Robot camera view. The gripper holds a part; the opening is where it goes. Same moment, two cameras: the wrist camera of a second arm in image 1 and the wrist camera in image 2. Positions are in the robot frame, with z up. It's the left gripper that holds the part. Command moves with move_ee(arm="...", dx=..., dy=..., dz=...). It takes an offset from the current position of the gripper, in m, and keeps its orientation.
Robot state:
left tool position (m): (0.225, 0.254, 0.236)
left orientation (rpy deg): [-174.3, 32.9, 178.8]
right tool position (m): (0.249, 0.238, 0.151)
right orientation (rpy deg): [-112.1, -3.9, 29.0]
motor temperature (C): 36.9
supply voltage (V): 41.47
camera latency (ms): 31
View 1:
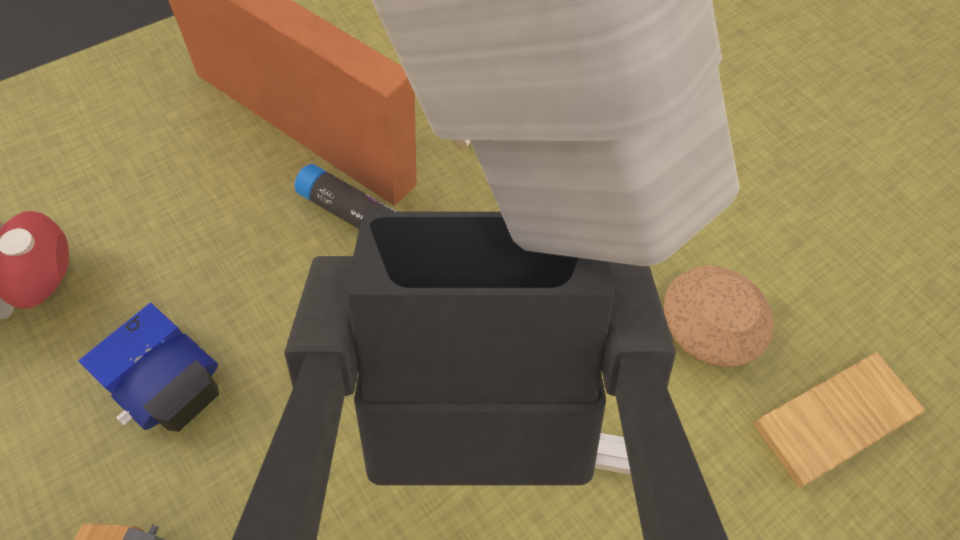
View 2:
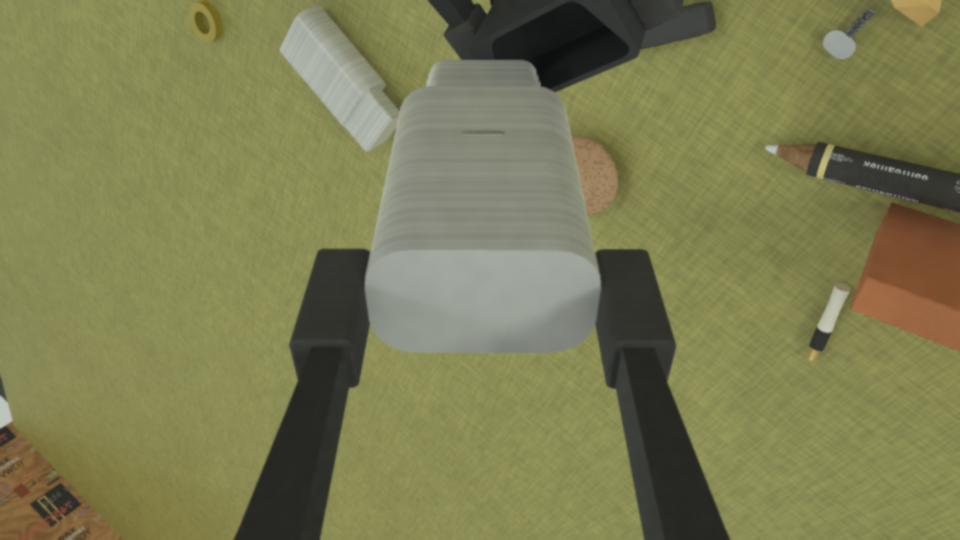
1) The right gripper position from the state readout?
(0.249, 0.238, 0.151)
